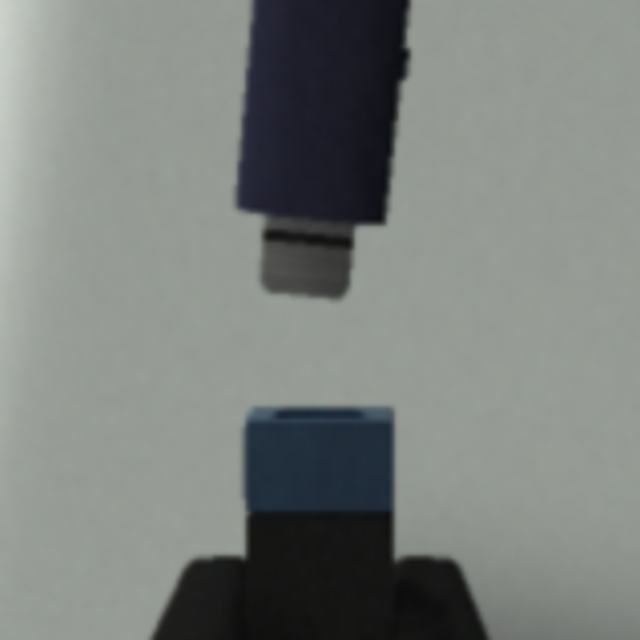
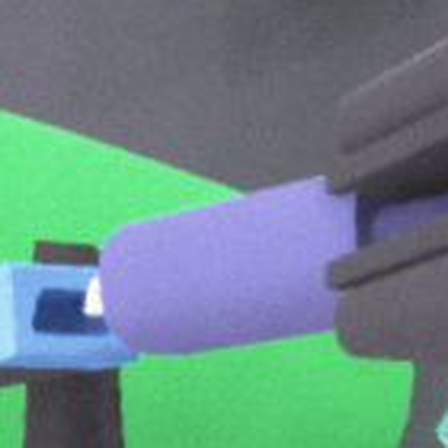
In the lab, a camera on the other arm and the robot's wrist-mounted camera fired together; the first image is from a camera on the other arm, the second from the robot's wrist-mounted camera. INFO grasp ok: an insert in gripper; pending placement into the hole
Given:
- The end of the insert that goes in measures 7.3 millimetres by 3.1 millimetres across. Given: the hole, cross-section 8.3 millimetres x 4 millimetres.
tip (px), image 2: x=116, y=298
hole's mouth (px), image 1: x=320, y=413
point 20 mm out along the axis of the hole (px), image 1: x=318, y=165
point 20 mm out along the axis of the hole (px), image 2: x=195, y=282
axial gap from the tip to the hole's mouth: 9.8 mm

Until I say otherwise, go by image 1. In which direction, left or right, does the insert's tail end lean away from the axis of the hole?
right

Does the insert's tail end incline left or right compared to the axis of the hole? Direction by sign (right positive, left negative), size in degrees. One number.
6
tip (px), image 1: x=302, y=294
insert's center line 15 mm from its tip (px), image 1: x=321, y=104
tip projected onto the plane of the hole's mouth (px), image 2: x=60, y=312
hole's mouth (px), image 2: x=74, y=312
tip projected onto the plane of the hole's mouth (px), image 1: x=303, y=413

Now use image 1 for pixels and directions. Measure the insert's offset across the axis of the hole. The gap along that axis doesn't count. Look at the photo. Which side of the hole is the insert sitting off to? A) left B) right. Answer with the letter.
A

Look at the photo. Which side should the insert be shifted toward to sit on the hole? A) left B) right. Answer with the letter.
B
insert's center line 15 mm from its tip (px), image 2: x=230, y=275

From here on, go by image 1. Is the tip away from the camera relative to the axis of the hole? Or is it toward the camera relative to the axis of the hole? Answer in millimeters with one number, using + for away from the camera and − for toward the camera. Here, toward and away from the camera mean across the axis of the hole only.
0.0
